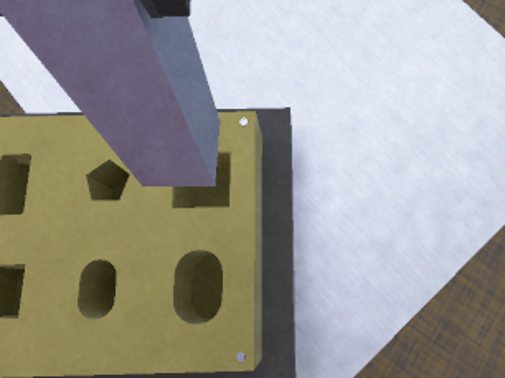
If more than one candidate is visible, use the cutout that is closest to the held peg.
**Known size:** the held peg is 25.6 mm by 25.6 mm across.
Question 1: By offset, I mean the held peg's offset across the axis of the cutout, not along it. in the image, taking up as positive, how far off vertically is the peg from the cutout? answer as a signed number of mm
-2.0 mm
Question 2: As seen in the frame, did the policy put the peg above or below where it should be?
Below
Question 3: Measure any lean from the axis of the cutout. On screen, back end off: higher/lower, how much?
Higher, 8°
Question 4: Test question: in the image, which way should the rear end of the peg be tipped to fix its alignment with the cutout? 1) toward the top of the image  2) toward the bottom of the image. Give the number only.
2
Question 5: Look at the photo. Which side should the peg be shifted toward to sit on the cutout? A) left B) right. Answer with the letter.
A
